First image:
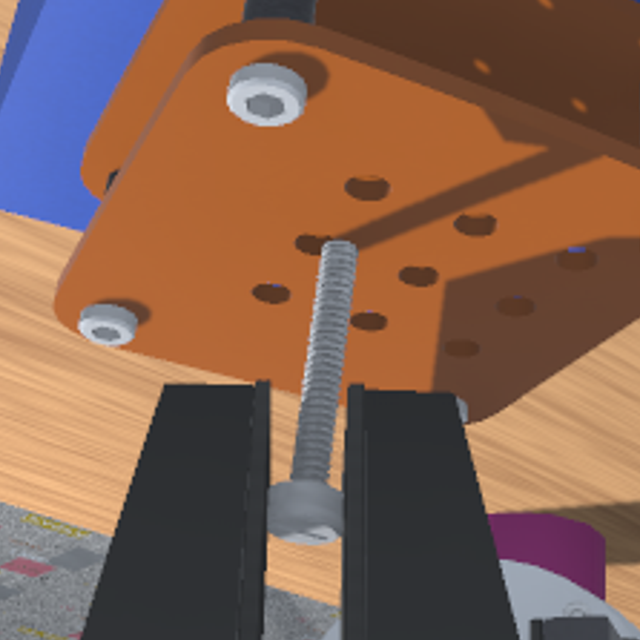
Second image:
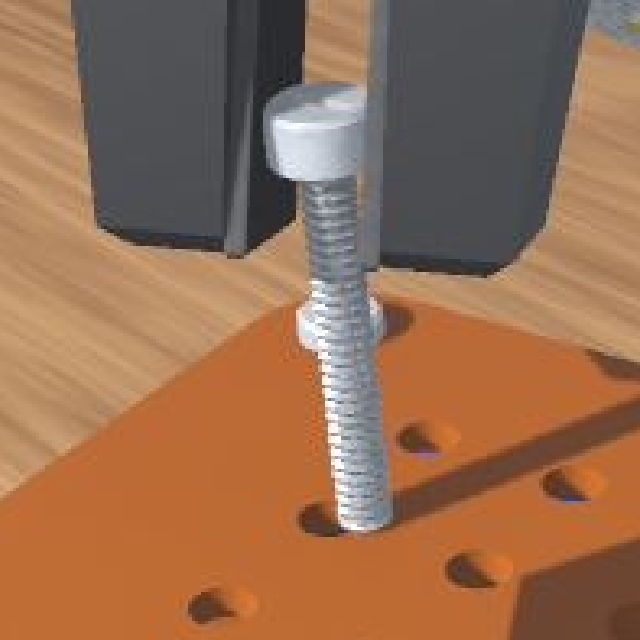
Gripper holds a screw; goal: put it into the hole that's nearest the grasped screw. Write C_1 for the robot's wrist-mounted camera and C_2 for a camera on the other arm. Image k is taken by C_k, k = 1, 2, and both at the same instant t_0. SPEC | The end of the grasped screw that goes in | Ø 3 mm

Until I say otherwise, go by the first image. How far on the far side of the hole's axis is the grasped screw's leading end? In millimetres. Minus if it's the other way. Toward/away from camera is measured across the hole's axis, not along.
0.0

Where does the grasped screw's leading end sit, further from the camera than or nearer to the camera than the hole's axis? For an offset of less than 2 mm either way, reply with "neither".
neither

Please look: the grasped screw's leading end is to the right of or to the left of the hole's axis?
right

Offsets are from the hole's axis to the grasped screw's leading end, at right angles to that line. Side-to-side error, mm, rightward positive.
2.0 mm

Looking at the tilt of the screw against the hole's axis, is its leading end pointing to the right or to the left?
right
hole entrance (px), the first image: (316, 244)
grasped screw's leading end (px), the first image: (340, 248)
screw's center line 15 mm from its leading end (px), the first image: (317, 418)
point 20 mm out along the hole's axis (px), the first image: (294, 476)
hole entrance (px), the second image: (330, 518)
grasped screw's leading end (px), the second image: (365, 518)
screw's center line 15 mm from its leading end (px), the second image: (337, 266)
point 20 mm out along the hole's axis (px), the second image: (305, 179)
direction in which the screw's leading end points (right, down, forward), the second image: [0.10, 0.92, 0.39]
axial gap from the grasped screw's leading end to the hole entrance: 0.2 mm
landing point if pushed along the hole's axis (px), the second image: (366, 521)
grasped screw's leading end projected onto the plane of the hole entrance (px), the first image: (340, 246)

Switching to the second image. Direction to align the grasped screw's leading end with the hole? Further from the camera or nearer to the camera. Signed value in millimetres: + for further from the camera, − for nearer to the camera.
0.5
